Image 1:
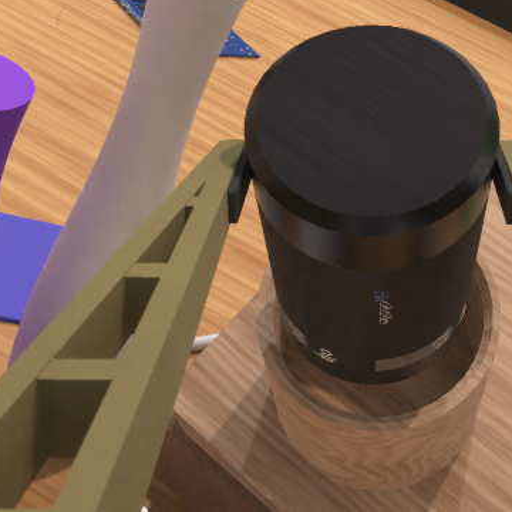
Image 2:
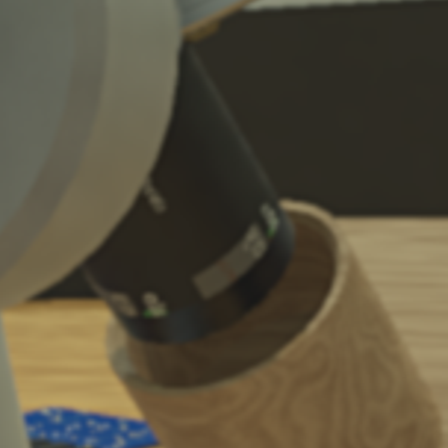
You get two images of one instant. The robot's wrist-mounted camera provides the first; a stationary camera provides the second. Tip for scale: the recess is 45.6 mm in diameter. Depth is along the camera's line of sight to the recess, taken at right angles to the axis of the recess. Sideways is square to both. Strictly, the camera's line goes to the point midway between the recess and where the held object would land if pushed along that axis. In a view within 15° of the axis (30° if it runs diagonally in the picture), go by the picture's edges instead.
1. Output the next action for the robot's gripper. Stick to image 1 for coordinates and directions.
It's lined up and straight, so slide it straight in.
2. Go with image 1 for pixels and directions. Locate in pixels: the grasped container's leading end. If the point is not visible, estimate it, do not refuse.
(372, 296)
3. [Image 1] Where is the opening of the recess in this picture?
(378, 308)
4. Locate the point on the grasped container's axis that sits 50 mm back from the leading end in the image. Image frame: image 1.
(371, 170)
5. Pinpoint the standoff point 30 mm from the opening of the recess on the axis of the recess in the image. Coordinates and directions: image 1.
(378, 243)
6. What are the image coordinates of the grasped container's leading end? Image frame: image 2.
(208, 277)
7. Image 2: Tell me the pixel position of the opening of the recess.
(225, 296)
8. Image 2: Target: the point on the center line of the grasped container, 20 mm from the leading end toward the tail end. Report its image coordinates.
(163, 204)
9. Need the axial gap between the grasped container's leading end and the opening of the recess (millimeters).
5.8 mm
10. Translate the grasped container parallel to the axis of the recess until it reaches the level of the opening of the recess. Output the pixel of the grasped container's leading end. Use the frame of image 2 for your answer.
(220, 298)
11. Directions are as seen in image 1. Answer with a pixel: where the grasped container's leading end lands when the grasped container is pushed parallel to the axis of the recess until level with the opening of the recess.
(372, 308)
